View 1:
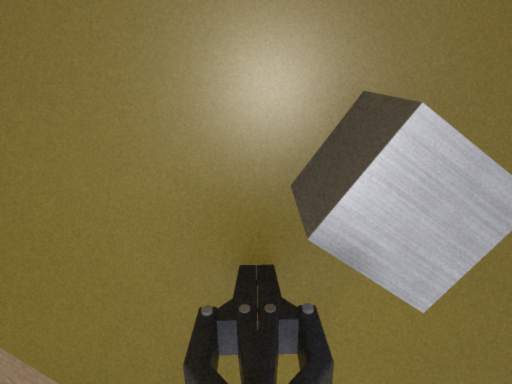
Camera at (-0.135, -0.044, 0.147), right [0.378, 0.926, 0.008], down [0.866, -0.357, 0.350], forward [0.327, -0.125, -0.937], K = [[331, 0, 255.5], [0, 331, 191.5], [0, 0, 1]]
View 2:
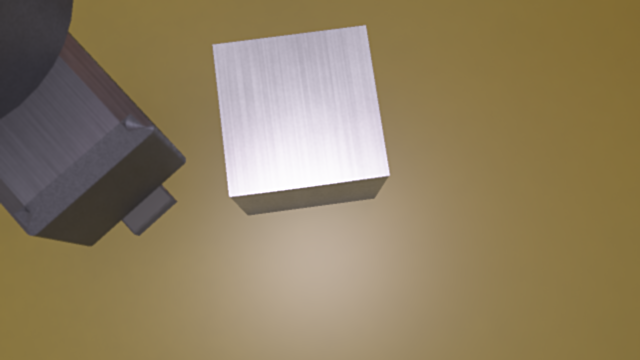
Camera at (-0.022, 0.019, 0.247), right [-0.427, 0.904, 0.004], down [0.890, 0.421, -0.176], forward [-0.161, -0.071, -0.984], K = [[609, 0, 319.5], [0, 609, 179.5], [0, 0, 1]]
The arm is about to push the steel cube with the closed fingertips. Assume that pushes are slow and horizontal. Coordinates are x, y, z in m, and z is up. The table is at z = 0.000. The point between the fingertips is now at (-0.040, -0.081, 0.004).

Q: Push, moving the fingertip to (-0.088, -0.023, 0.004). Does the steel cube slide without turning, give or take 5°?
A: No
